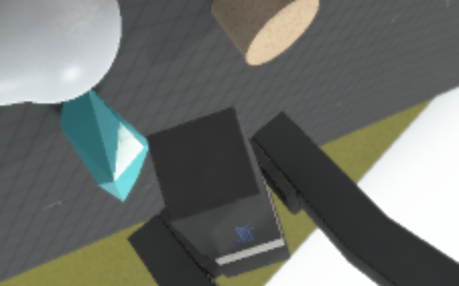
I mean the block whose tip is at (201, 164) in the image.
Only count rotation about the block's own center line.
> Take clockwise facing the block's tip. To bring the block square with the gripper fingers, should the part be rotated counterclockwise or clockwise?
Counterclockwise
